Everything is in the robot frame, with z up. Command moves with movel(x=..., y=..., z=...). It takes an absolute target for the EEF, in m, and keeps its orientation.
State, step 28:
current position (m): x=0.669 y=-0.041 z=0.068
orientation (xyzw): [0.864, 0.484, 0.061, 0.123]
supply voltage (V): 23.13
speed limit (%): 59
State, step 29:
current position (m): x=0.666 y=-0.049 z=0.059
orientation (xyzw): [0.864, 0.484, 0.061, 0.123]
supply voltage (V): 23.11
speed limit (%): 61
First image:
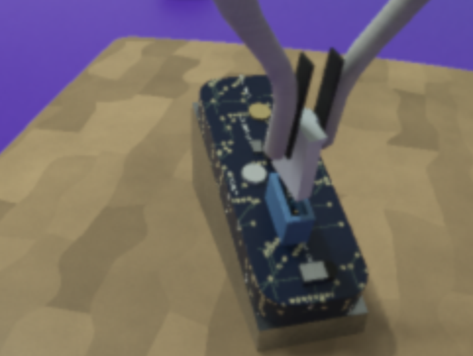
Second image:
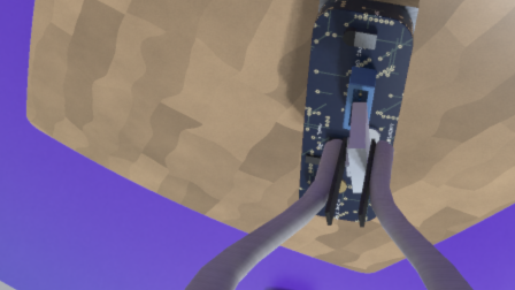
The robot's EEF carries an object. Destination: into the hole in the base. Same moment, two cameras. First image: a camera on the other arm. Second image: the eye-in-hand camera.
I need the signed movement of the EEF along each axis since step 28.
x=-0.003 y=-0.008 z=-0.009

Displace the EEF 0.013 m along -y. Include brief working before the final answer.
Now at x=0.666 y=-0.049 z=0.059
Move by x=0.000 y=-0.013 z=0.000
x: 0.666 + 0.000 = 0.666
y: -0.049 - 0.013 = -0.062
z: 0.059 + 0.000 = 0.059
=> movel(x=0.666, y=-0.062, z=0.059)
